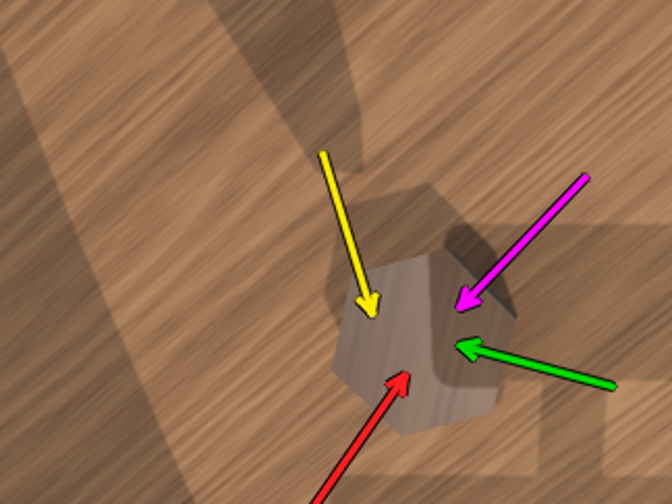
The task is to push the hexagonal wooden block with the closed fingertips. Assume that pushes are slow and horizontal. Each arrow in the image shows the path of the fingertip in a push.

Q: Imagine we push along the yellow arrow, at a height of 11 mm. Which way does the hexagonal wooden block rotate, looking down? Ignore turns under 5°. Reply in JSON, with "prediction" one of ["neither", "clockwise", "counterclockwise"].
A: {"prediction": "counterclockwise"}
